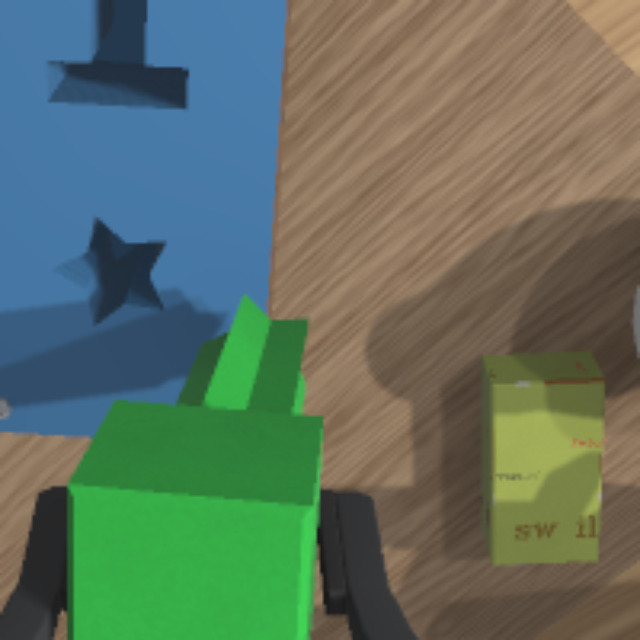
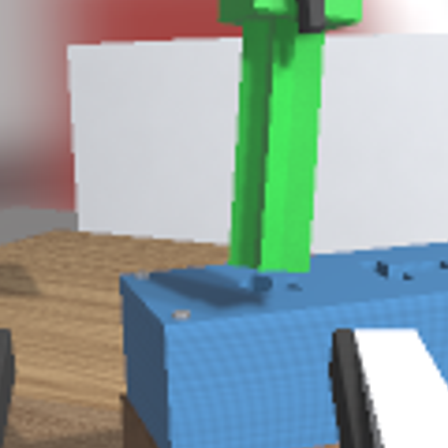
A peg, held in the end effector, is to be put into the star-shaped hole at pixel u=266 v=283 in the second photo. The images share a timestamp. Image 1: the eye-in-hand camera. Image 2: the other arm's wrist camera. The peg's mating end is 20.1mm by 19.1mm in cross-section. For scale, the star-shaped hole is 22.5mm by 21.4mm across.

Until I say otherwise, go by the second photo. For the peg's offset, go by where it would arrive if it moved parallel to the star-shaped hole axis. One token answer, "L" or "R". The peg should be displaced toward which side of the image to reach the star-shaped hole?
L
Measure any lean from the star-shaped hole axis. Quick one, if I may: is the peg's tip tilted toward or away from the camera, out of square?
Toward
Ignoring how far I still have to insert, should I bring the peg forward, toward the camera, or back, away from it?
I should bring it back.
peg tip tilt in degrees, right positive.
-5
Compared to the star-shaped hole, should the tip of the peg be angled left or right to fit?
Right.
